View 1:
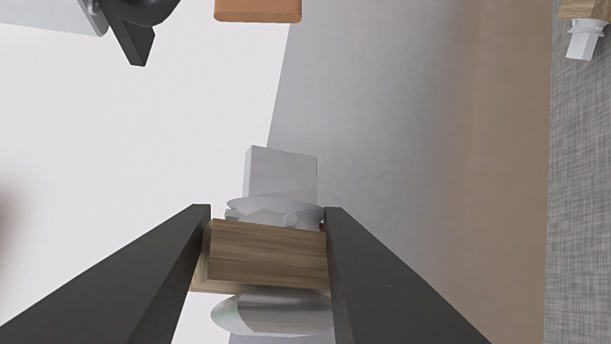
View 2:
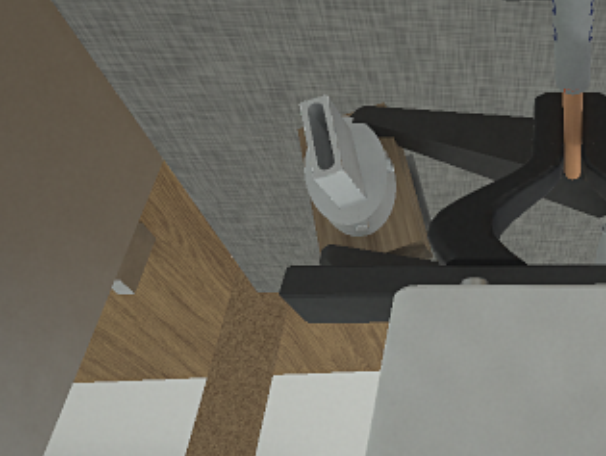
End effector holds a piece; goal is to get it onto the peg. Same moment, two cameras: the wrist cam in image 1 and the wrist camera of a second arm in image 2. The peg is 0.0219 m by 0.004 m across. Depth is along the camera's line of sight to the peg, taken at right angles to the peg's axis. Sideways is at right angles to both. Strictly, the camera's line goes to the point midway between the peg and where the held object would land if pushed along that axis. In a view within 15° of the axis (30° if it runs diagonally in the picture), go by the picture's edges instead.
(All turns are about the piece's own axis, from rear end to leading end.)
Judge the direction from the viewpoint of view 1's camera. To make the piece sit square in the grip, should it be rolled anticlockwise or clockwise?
Anticlockwise
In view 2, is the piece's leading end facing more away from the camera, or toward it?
Toward
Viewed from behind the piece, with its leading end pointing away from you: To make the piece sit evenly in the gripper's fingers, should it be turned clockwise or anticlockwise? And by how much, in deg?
Anticlockwise, 21°
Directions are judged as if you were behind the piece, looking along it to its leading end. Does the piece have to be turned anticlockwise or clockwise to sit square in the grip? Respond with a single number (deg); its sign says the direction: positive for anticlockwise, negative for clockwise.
21
